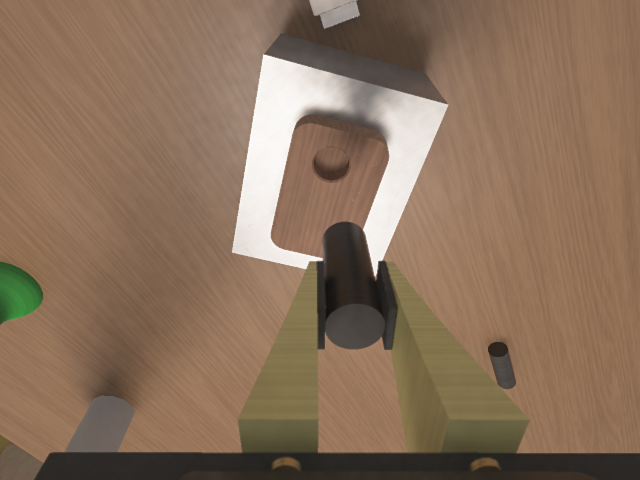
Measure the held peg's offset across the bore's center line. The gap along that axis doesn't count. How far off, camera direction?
5.9 mm too far from the camera.
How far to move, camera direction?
5.9 mm toward the camera.
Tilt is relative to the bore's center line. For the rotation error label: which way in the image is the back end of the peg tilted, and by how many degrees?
Right, 3.2°
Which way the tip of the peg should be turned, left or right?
It should be turned to the right.
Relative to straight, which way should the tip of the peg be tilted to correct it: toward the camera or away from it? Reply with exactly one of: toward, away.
toward
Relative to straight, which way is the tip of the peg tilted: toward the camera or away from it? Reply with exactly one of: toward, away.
away
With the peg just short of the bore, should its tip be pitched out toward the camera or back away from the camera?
Out toward the camera
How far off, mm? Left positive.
-6.6 mm
